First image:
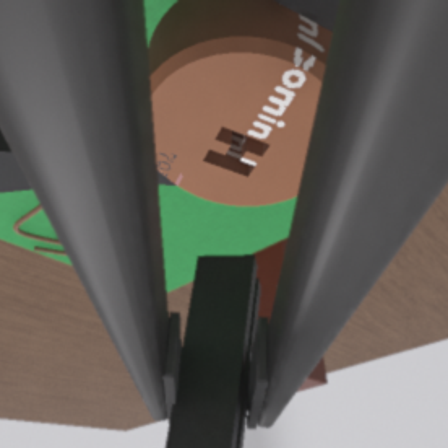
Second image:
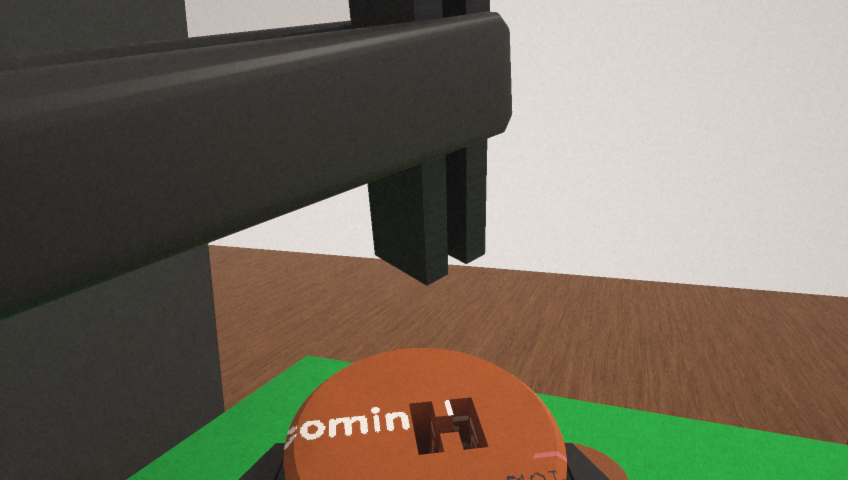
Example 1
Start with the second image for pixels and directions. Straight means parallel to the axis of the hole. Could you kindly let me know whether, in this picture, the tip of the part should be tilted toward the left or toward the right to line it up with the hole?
The tip should be tilted toward the left.
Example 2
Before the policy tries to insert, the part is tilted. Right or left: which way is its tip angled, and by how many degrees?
Right, 4 degrees
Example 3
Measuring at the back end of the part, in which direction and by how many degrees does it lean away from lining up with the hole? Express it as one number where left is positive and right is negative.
+4°
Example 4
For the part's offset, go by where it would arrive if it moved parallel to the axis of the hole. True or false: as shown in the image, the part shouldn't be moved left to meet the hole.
True
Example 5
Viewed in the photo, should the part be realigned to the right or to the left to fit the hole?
Right
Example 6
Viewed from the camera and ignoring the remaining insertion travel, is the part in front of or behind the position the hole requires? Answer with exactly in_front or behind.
in_front
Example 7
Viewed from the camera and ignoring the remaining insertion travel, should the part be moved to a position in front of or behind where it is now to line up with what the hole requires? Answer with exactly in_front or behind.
behind
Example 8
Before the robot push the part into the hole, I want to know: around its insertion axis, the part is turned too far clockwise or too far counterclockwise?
Too far counterclockwise
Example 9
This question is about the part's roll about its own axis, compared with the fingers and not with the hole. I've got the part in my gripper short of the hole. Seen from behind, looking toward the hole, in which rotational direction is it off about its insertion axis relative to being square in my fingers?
Counter-clockwise
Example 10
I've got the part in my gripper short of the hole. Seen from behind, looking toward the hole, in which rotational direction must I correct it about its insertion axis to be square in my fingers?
Clockwise
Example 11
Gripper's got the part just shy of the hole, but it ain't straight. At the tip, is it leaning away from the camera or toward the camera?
Away
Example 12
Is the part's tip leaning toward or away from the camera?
It's leaning away from the camera.
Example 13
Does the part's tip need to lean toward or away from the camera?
It needs to lean toward the camera.
